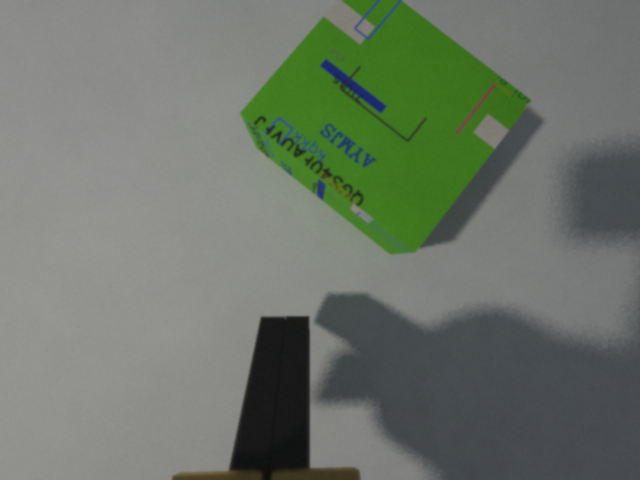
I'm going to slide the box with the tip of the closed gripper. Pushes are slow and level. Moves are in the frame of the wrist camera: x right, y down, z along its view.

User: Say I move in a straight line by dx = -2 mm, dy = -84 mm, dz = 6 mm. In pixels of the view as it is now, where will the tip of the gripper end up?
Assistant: (283, 118)

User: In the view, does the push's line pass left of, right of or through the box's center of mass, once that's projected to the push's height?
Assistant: Left of it

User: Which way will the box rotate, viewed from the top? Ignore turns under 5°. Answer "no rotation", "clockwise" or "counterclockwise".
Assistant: clockwise

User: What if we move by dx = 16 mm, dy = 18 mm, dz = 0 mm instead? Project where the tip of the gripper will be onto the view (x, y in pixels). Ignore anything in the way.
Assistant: (327, 373)

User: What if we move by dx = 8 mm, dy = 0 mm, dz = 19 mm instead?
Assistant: (309, 315)
